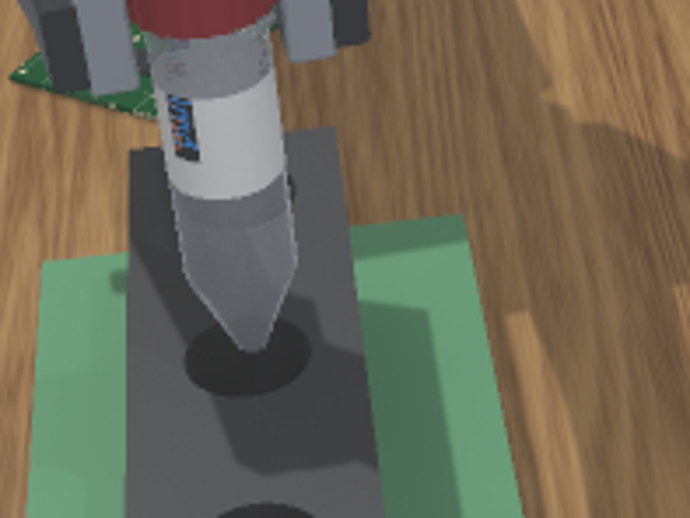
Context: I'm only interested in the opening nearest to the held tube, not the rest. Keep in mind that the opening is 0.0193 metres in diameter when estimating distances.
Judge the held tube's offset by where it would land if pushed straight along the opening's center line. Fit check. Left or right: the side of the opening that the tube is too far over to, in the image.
Right
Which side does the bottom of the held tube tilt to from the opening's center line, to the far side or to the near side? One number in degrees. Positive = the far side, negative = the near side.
0
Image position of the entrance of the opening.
[247, 355]
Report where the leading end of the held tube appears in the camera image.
[252, 343]
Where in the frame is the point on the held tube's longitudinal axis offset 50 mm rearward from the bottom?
[209, 52]
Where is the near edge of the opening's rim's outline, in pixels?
[253, 396]
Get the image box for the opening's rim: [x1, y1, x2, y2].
[184, 315, 311, 397]
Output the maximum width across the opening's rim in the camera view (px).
128 px
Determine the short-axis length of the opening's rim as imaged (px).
80 px
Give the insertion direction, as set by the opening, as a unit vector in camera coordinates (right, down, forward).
[0.09, 0.75, 0.65]
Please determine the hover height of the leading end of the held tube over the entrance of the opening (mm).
3 mm
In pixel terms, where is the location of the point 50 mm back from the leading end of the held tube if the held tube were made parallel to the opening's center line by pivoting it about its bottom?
[208, 52]
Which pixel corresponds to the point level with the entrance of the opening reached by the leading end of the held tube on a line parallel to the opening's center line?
[254, 359]
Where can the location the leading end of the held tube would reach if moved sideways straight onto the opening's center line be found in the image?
[245, 340]
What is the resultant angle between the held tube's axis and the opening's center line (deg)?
0°
